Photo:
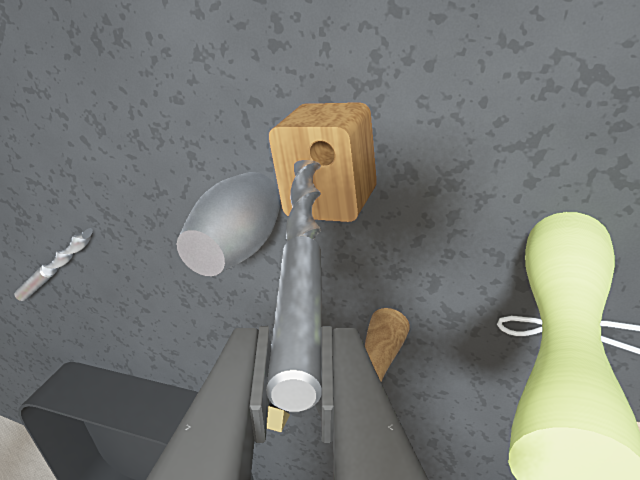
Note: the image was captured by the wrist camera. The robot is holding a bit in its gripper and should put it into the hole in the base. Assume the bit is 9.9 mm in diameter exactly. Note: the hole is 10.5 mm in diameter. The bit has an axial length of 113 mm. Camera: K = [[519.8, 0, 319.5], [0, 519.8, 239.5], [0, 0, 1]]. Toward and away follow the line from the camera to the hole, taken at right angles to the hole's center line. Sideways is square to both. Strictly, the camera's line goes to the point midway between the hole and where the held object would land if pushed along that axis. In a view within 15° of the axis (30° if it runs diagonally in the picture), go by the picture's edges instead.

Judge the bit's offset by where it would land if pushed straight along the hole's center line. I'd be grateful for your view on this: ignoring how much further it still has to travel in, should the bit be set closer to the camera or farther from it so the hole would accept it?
farther

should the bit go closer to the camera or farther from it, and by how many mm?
farther from the camera, 3.1 mm

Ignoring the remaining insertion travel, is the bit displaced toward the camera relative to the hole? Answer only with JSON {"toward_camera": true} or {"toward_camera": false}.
{"toward_camera": true}

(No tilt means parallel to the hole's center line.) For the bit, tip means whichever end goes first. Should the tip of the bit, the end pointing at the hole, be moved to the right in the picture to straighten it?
Yes

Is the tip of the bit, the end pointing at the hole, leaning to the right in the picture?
No

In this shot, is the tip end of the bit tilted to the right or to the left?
It's tilted to the left.

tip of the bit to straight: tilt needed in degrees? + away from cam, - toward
-17°

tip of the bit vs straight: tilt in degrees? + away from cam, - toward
+17°

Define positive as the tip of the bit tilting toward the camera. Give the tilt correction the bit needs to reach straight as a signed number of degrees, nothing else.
17
